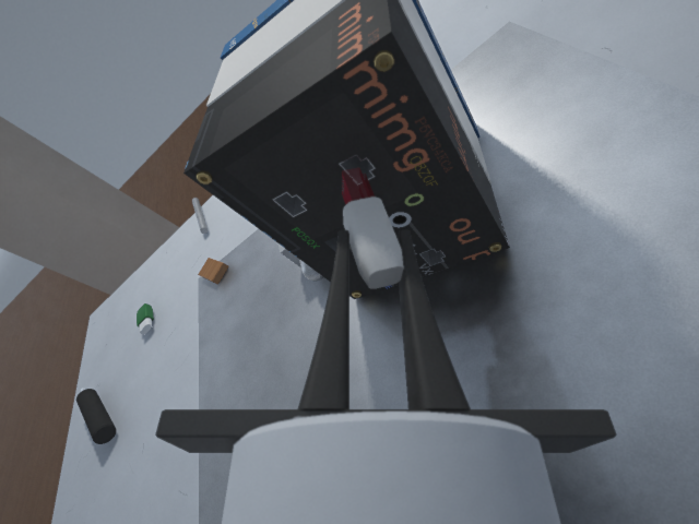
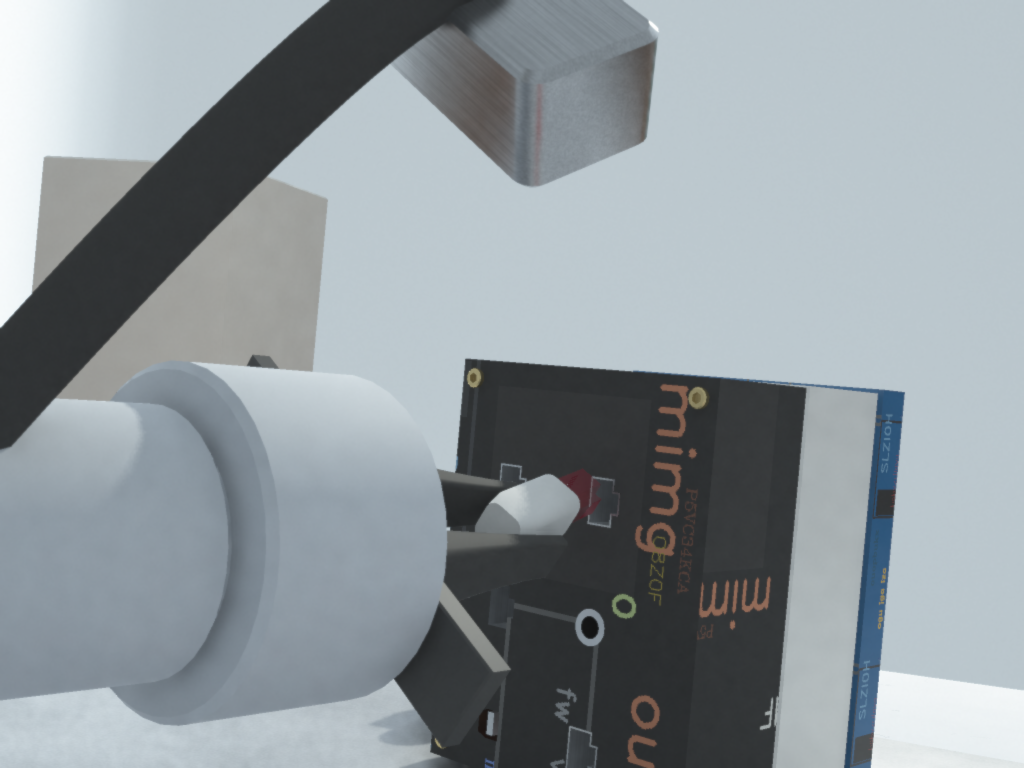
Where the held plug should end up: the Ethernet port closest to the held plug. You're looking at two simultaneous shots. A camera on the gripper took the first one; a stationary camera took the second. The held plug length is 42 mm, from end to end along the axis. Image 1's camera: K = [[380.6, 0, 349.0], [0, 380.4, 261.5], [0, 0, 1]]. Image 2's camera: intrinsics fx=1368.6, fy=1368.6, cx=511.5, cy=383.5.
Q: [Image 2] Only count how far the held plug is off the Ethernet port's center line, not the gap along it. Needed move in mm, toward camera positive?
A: 1.2 mm
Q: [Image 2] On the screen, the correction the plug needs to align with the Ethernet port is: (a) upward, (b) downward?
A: (b) downward
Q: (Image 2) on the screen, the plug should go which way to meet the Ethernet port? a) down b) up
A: a
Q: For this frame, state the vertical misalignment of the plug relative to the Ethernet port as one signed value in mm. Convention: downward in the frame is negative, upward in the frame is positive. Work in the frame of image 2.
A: +2.4 mm
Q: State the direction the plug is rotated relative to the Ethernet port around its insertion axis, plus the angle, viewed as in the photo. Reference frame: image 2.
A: clockwise, 34°
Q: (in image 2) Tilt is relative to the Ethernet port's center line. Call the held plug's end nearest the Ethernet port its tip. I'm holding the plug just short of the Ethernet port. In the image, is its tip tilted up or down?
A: Up
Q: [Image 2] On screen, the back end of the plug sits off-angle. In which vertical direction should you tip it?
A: Up
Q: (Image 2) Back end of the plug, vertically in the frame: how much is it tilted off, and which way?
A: 12°, down
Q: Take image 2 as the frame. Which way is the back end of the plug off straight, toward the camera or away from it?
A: Toward the camera, by 9°.
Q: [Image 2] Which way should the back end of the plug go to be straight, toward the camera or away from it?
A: Away from the camera, by 9°.
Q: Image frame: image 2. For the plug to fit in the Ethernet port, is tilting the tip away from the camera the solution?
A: No
